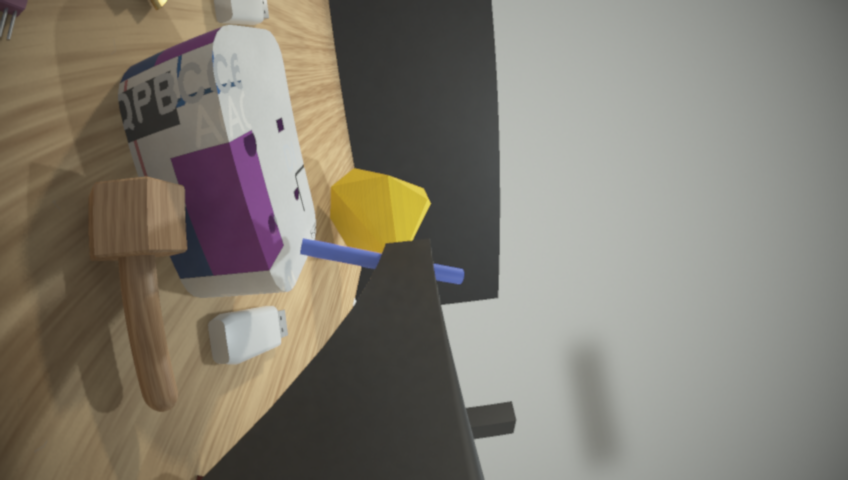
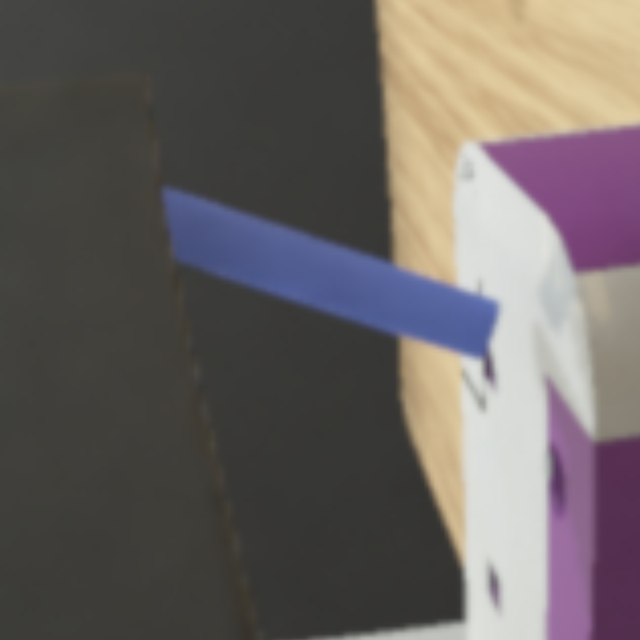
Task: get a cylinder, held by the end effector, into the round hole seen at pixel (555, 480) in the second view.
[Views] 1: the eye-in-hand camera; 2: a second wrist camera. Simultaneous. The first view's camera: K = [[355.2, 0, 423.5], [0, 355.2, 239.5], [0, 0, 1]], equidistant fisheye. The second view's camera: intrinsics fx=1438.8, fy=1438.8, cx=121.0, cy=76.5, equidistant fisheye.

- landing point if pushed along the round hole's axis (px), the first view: (290, 247)
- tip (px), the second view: (487, 330)
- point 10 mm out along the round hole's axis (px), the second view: (432, 498)
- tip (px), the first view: (301, 246)
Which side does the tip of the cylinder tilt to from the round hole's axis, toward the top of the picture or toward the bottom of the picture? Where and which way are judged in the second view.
down
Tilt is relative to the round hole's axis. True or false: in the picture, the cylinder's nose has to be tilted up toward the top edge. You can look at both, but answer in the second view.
True
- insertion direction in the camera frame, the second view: [0.99, -0.10, -0.04]
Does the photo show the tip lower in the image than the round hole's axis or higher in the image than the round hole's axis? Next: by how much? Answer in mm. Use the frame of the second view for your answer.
higher, 12.7 mm
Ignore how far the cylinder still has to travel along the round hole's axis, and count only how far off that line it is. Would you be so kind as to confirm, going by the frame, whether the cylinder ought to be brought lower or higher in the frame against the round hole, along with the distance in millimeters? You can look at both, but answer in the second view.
Lower, 12.7 mm
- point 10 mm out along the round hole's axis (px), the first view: (305, 219)
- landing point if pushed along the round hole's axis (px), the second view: (533, 324)
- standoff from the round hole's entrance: 3.8 mm
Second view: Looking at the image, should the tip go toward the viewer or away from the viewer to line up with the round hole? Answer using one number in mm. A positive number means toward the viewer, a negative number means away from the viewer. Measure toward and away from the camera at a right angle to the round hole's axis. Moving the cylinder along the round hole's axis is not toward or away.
1.0
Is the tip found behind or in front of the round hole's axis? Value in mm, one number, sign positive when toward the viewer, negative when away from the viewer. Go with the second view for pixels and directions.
-1.0
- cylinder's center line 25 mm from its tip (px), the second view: (193, 231)
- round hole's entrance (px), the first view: (273, 224)
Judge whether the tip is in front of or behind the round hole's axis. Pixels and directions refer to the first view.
behind
